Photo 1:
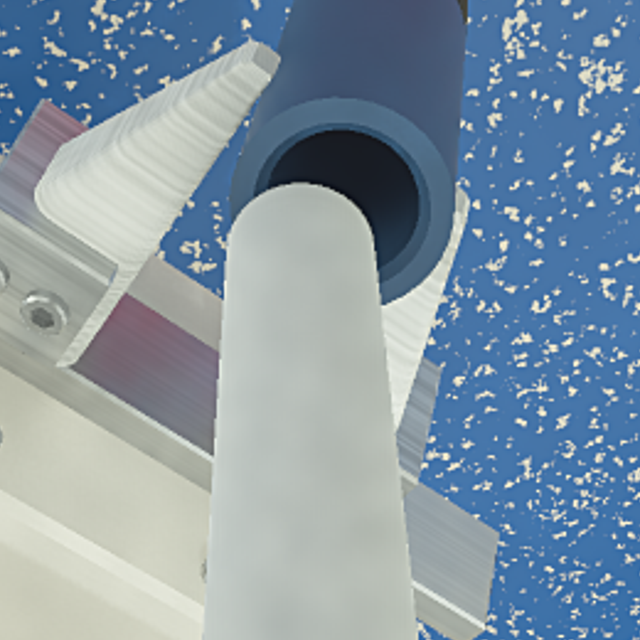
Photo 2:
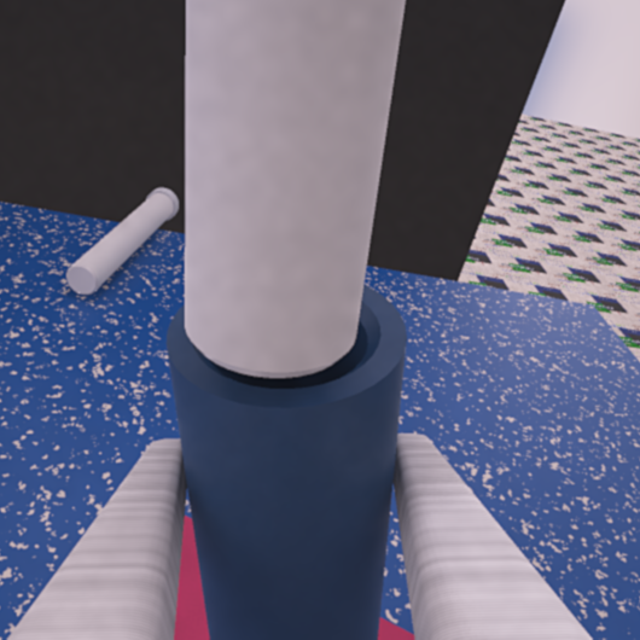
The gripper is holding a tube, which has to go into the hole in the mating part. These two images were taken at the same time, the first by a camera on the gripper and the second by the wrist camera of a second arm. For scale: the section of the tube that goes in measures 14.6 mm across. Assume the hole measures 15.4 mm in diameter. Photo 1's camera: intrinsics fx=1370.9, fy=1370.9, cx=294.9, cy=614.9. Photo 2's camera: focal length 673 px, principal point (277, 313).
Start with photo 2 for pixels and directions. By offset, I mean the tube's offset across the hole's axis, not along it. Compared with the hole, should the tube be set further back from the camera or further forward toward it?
Further back
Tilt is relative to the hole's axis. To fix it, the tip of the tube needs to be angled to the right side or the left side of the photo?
It needs to be angled to the right side.
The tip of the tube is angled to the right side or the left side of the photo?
It is angled to the left side.
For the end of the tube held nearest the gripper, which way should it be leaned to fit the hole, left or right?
left
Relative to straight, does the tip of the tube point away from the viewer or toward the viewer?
toward
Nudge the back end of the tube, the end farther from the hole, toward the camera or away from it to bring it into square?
Toward the camera
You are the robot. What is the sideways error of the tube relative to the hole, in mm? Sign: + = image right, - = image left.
-1 mm
